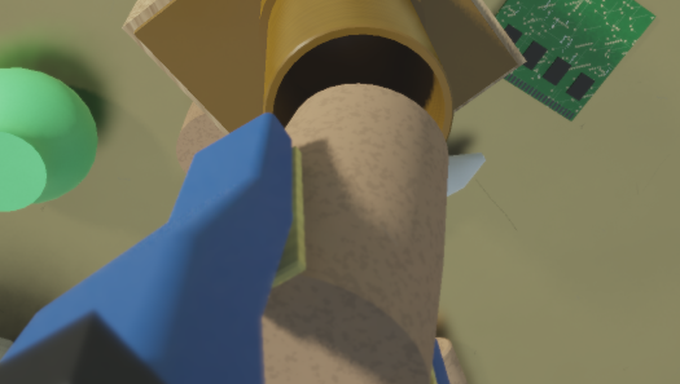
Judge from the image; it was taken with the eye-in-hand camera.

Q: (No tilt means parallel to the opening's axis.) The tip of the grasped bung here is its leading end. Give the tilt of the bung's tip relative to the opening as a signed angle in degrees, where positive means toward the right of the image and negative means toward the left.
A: +18.0°
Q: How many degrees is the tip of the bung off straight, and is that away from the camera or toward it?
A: 7.4°, toward the camera
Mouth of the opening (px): [359, 116]
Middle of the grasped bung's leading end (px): [367, 153]
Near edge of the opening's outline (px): [343, 36]
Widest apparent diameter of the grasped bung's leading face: 164 px
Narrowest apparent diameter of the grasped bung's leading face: 127 px
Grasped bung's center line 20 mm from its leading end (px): [340, 234]
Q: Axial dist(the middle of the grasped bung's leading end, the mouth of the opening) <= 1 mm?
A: No
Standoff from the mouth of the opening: 14.9 mm
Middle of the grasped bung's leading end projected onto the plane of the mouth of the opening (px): [359, 116]
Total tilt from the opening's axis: 19.4 degrees
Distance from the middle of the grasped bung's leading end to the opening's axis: 0.0 mm
